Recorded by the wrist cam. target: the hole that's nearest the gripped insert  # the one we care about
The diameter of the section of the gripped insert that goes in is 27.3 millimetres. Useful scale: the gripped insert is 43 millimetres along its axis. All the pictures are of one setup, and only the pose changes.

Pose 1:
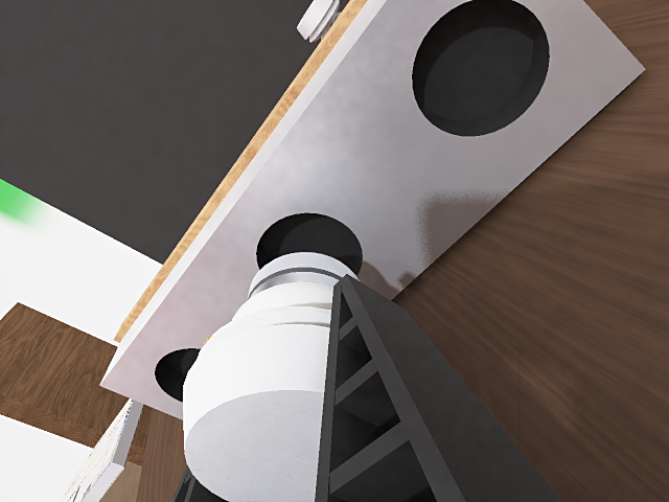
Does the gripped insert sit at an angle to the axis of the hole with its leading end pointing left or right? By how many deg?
0.0°
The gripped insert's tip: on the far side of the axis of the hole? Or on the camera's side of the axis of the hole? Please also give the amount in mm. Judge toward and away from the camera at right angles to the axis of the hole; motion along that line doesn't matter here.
0.0 mm
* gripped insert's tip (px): (306, 295)
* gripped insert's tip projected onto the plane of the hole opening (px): (309, 258)

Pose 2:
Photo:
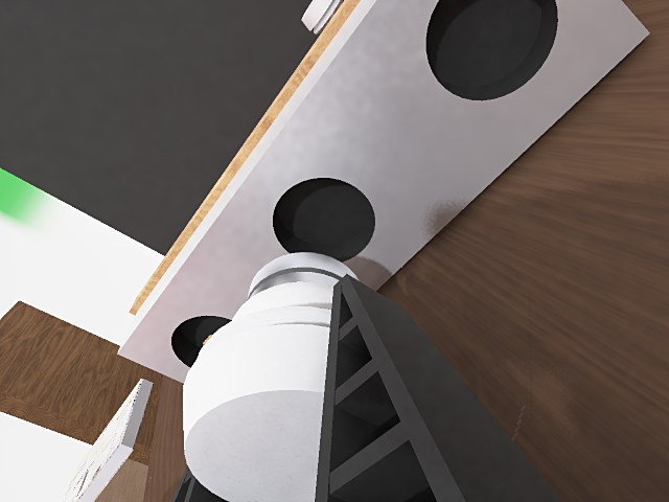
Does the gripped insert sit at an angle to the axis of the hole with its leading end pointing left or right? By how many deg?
0.0°
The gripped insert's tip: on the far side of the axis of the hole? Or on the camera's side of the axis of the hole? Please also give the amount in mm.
far side, 5.3 mm
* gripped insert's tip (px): (306, 295)
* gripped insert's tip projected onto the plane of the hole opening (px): (310, 239)

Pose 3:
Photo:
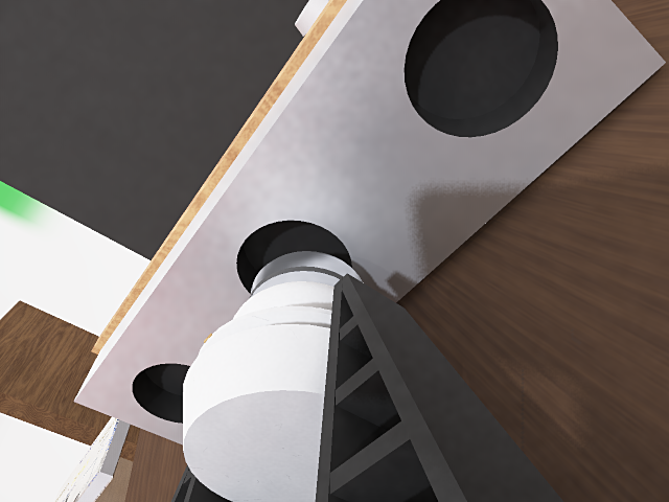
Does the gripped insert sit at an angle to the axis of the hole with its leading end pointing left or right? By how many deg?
right, 0.7°
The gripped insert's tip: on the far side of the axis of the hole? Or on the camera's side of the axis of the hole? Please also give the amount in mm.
far side, 3.2 mm
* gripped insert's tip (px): (309, 294)
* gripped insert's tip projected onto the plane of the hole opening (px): (310, 281)

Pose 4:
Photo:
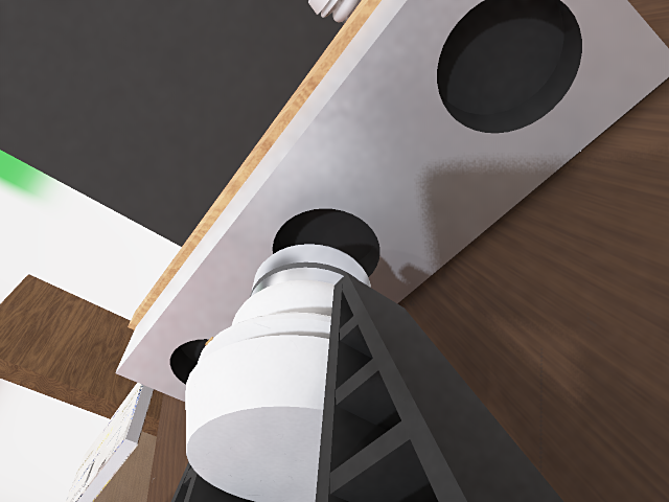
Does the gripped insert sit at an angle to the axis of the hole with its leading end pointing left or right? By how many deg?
right, 0.9°
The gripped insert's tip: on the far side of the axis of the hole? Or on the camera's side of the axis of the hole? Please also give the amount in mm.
camera's side, 1.8 mm
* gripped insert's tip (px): (312, 285)
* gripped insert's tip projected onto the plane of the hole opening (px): (315, 247)

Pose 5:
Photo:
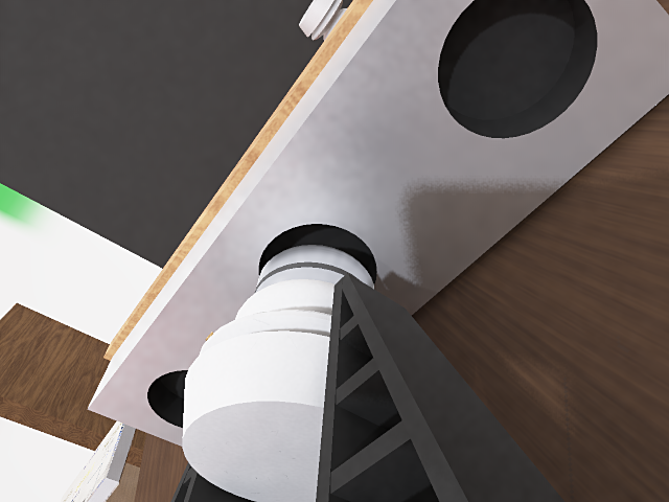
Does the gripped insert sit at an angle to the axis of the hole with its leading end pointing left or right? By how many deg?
right, 4.2°
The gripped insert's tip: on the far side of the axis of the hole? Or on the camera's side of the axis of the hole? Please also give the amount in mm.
far side, 2.0 mm
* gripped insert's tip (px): (316, 287)
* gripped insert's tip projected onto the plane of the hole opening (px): (317, 280)

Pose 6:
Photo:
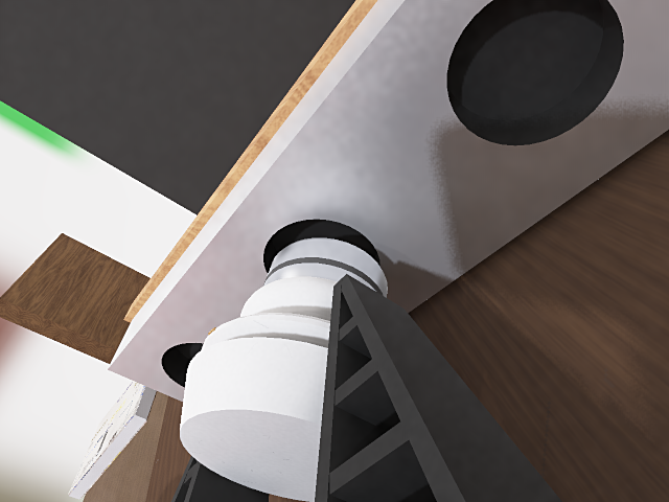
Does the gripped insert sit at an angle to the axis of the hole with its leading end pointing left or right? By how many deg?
right, 4.8°
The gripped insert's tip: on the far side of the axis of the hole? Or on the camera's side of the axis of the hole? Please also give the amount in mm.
camera's side, 0.7 mm
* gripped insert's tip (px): (329, 278)
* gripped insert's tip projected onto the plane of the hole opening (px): (331, 264)

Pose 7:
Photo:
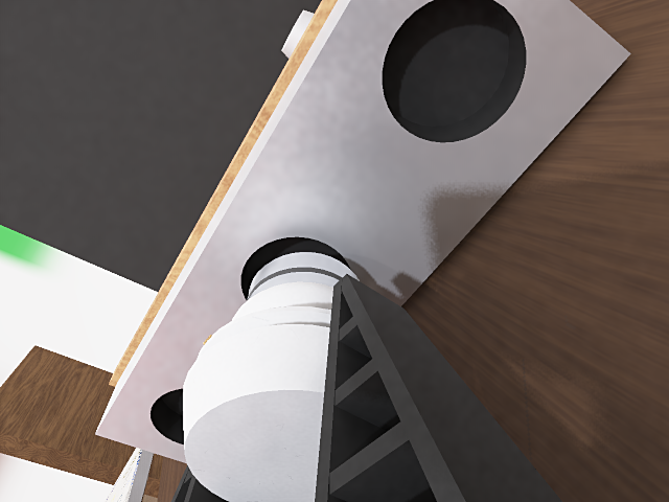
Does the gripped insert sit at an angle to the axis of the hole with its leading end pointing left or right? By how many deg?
right, 1.7°
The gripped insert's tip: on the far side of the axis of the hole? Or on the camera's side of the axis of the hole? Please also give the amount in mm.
camera's side, 1.3 mm
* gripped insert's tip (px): (306, 295)
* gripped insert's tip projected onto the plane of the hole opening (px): (307, 280)
